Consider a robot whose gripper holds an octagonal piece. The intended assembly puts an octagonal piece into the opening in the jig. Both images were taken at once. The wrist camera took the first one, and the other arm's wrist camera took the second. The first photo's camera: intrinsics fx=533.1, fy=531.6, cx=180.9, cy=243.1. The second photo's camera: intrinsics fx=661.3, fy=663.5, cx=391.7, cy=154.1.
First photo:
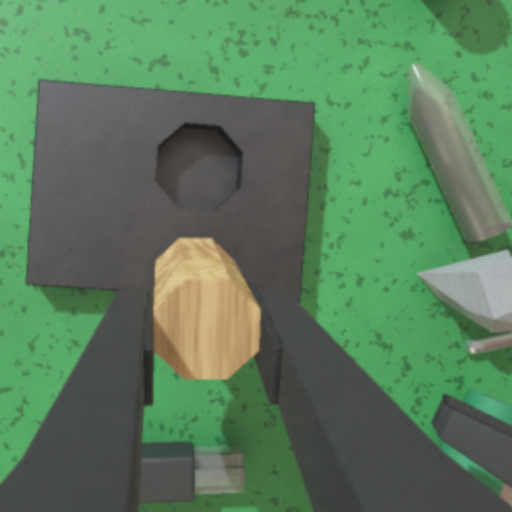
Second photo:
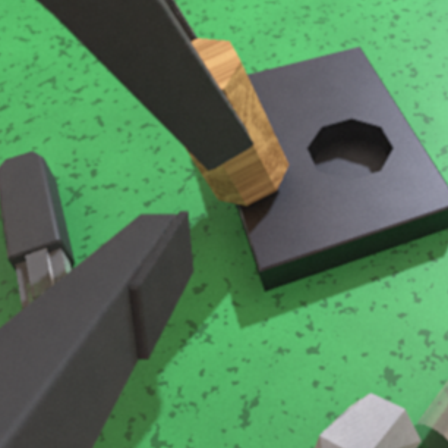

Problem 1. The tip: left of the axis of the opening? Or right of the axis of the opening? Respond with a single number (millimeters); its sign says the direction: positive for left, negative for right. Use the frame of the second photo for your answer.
31

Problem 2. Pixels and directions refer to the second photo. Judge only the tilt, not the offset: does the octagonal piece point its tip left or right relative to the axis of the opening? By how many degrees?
right, 11 degrees

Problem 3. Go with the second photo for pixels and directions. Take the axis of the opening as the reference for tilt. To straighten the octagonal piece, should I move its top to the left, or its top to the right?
Top to the right

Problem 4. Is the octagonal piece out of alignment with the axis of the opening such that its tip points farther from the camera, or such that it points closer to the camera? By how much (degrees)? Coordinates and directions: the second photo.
farther, 2 degrees

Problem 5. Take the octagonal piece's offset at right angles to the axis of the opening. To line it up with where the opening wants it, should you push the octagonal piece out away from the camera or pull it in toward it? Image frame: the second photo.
Push out

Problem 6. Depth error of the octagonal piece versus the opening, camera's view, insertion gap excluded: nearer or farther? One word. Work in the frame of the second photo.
nearer

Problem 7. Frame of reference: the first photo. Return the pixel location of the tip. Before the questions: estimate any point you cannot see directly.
(194, 276)

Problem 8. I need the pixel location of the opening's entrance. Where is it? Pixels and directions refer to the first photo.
(199, 166)

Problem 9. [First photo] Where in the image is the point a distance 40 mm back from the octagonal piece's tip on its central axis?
(206, 328)

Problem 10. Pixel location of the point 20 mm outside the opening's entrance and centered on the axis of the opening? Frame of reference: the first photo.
(206, 157)

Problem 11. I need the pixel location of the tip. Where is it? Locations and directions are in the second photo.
(249, 171)

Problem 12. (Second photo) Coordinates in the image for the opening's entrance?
(350, 148)

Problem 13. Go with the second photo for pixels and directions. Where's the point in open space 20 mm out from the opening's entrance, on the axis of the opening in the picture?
(347, 99)

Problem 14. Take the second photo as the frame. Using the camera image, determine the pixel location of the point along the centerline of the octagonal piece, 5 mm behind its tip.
(243, 161)

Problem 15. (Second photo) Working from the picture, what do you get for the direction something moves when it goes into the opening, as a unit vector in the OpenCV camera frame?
[-0.01, 0.69, 0.72]

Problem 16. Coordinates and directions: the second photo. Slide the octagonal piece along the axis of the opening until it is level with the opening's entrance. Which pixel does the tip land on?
(250, 179)

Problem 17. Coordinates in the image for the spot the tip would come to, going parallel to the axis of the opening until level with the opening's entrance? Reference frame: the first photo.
(194, 275)
